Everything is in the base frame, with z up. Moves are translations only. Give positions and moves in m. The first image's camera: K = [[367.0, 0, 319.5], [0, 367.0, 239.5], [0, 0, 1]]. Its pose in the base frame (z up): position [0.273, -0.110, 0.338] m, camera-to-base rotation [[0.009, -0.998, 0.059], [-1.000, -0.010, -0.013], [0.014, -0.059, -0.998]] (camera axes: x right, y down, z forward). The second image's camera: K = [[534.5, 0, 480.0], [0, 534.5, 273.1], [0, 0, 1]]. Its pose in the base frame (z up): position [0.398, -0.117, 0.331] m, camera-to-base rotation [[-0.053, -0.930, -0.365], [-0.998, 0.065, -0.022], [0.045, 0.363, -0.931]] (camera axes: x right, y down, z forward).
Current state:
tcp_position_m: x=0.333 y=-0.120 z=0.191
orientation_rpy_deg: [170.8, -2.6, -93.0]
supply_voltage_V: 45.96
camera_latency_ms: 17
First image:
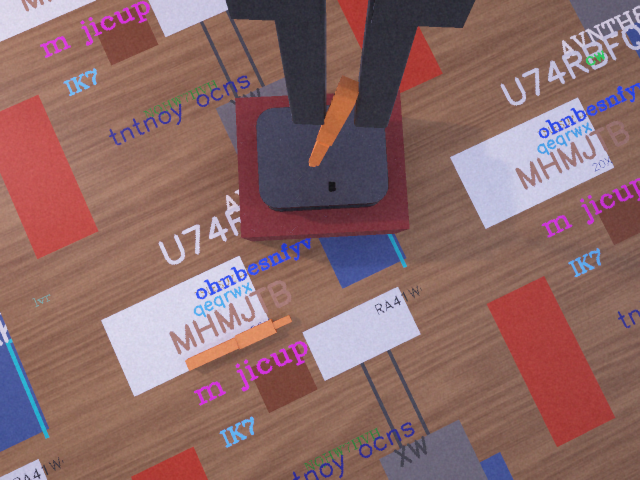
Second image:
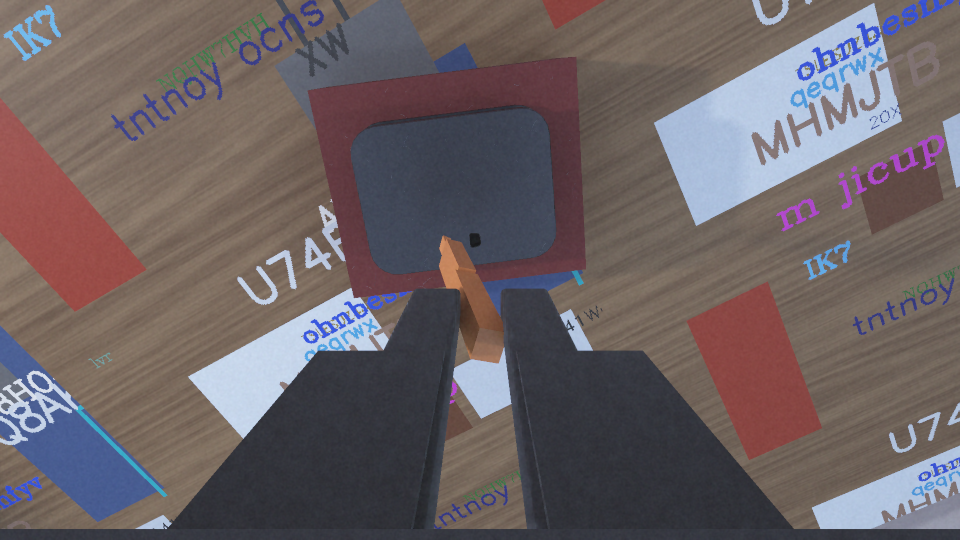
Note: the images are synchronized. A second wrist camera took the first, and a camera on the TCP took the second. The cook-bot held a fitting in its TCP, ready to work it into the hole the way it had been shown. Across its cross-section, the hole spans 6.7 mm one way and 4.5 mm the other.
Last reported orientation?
[170.8, -2.6, -93.0]

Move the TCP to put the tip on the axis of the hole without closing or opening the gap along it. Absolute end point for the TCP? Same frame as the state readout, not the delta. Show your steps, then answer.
Now at x=0.333 y=-0.120 z=0.191
Move by x=-0.008 y=-0.013 z=0.000
x: 0.333 - 0.008 = 0.325
y: -0.120 - 0.013 = -0.133
z: 0.191 + 0.000 = 0.191
=> x=0.325 y=-0.133 z=0.191
